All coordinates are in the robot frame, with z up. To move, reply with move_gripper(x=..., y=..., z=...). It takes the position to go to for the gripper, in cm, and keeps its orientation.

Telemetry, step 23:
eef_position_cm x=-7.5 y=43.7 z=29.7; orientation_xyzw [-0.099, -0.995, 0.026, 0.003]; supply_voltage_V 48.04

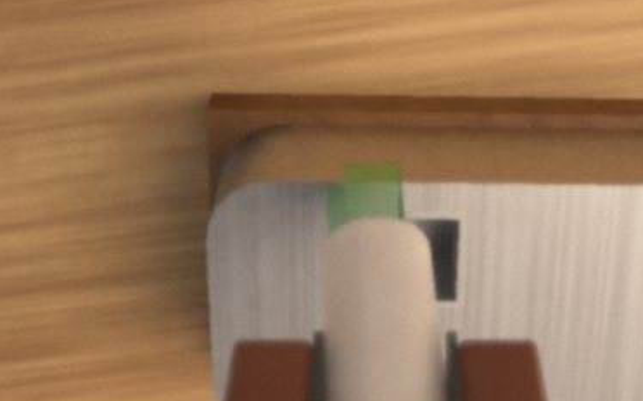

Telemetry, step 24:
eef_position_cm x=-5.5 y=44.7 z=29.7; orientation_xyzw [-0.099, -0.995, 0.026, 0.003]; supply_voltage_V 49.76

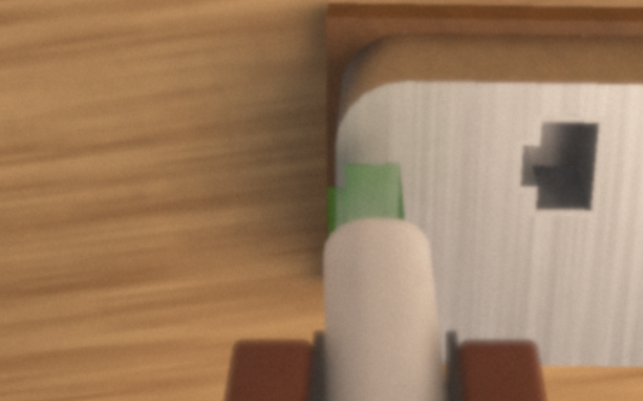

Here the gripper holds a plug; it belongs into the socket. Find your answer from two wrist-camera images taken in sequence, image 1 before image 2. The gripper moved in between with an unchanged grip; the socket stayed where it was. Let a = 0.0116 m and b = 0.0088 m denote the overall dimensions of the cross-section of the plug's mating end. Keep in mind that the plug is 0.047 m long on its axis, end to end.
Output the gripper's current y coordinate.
44.7
